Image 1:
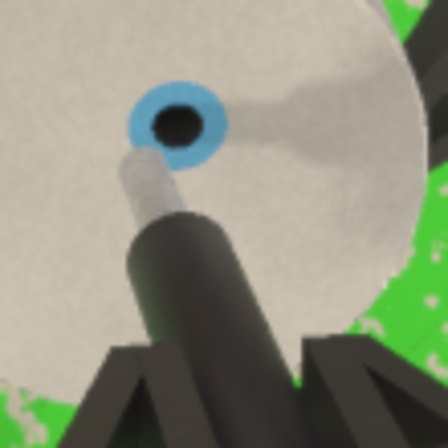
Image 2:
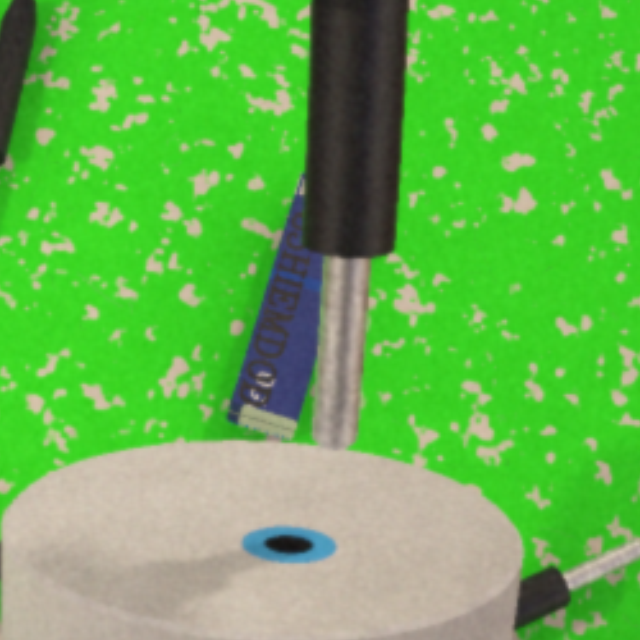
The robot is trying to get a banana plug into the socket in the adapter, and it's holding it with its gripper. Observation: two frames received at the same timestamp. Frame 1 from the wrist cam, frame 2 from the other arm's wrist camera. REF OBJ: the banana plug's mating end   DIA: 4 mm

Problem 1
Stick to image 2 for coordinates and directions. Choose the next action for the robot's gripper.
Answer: Swing the banana plug's rear end 7 degrees away from the camera, pivoting on its tip. Move the banana plug 3 mm left and 2 mm toward the camera. Then push it straight in.
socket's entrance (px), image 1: [177, 126]
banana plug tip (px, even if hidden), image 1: [141, 166]
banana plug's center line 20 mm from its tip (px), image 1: [184, 272]
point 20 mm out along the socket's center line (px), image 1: [200, 245]
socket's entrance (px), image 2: [289, 544]
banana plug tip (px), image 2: [334, 443]
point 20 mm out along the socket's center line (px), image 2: [302, 321]
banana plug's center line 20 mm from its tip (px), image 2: [349, 220]
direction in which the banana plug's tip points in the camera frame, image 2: [0.02, 0.95, 0.33]
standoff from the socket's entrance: 9 mm
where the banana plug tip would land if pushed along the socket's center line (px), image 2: [326, 538]
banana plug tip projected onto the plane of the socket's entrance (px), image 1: [134, 116]
